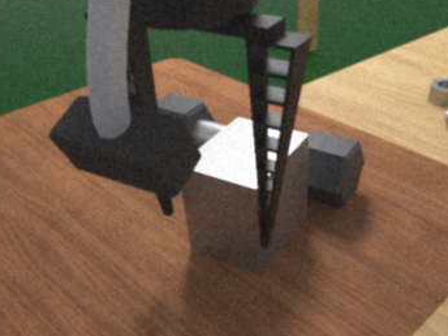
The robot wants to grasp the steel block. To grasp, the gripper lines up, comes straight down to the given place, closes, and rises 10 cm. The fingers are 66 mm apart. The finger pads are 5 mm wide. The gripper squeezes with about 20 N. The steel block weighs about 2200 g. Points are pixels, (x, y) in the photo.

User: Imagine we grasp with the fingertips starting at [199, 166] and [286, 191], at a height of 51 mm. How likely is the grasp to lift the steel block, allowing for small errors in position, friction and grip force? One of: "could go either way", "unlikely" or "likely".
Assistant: could go either way
